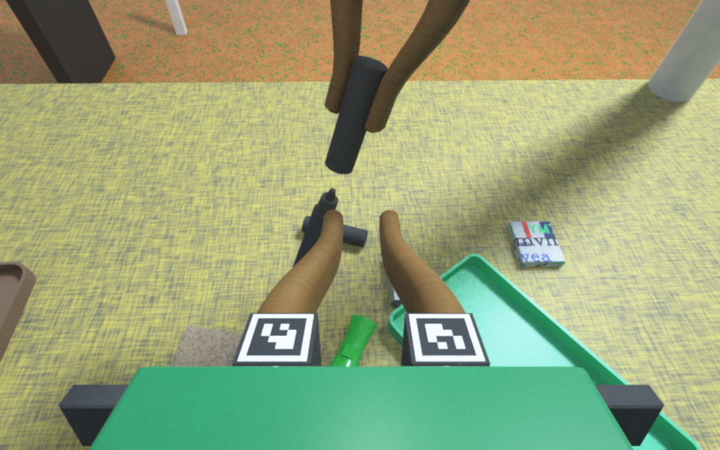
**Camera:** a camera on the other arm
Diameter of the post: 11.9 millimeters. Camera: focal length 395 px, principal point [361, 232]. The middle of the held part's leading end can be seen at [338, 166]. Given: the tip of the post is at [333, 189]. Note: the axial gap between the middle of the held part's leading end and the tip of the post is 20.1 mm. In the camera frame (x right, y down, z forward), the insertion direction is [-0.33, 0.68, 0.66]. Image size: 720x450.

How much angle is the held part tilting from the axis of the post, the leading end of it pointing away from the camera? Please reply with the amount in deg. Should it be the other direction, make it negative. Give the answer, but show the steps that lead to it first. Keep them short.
If it were straight, the held part would be seen about 56° from end-on
It's seen about 60° from end-on
Its rear end leans 60 - 56 = 4° away from the camera, so its leading end points toward the camera
Answer: -4
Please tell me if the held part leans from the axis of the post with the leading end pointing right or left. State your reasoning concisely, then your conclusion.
Leading end at [338, 166]
50 mm back along its center line: [367, 77]
If it were straight, that would be at [370, 81]
The difference has a component of 4.9 px left
At about 2.16 px/mm, that's 4.9 / 2.16 = 2.3 mm
Its rear end leans asin(2.3 / 50) = 3° that way, so its leading end points right
Answer: Right
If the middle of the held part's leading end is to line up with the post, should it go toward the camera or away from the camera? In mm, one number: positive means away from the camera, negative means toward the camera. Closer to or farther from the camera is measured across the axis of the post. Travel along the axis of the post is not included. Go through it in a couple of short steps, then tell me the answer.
Leading end at [338, 166], post at [333, 189]
Gap along the axis ≈ 20.1 mm
Pushed straight on, it lands at [328, 193]
Its miss has a component of 4.8 px toward the camera
Scale that way ≈ 1.04 px/mm
Offset = 4.8 / 1.04 = 4.6 mm
Answer: 4.6
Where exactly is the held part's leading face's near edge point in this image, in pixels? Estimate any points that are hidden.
[336, 173]
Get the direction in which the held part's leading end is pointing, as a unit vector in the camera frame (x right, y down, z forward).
[-0.30, 0.73, 0.62]
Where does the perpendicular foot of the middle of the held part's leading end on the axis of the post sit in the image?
[343, 163]
